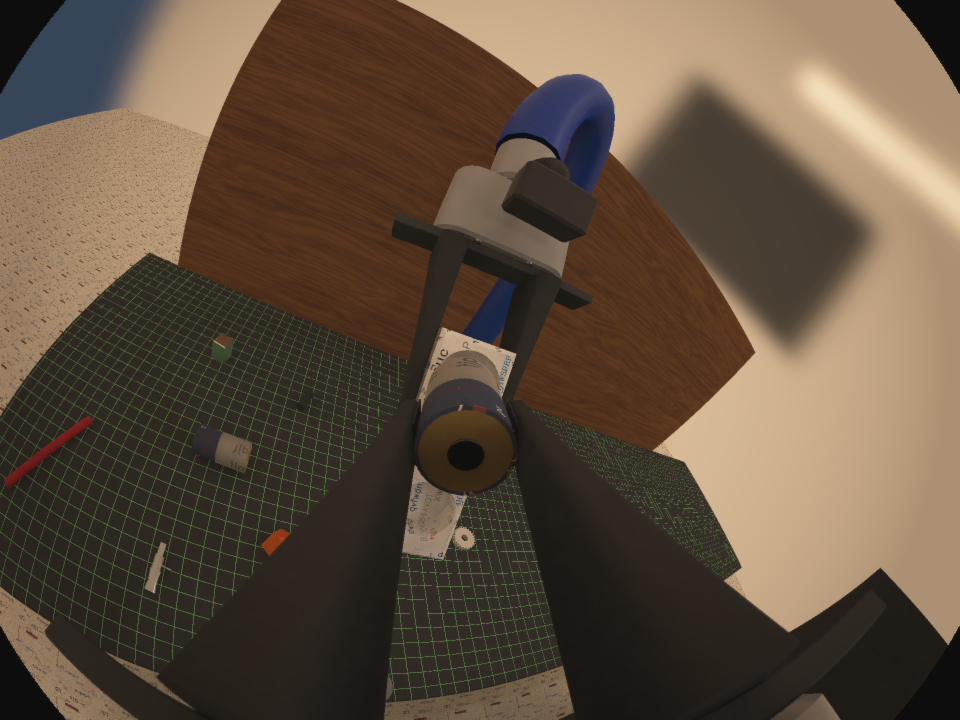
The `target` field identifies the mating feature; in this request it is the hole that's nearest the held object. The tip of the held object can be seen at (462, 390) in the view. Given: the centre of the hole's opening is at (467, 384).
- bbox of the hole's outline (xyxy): [433, 350, 499, 417]
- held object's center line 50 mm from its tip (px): (464, 438)
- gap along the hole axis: 13 mm
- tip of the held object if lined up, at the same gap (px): (473, 387)
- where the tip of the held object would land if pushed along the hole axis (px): (456, 386)
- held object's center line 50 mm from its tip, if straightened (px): (493, 412)
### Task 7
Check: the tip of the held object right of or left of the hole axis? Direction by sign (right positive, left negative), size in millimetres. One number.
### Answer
-5
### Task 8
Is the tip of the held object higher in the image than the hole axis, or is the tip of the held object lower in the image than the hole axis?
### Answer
lower
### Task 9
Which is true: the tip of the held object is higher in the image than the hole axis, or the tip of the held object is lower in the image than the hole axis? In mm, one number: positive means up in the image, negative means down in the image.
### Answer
-1
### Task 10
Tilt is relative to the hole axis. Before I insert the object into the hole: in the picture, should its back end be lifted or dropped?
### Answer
Lifted
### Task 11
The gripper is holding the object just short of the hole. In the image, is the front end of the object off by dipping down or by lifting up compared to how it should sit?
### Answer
up
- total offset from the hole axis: 6 mm
